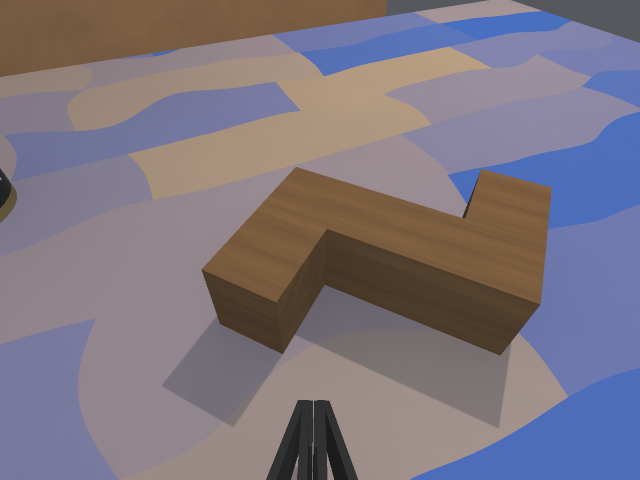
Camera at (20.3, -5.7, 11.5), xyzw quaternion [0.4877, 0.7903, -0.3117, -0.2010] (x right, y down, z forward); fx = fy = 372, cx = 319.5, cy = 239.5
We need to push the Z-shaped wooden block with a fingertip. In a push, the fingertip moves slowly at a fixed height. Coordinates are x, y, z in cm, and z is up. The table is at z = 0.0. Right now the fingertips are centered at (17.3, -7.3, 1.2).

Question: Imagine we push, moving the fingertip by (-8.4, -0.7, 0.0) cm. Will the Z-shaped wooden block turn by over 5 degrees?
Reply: Yes.

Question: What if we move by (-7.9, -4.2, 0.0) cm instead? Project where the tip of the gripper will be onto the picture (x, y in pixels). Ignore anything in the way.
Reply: (308, 197)

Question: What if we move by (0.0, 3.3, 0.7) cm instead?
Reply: (443, 474)

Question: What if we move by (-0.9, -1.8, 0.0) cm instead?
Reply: (274, 358)

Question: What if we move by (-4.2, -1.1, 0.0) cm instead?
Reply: (341, 286)
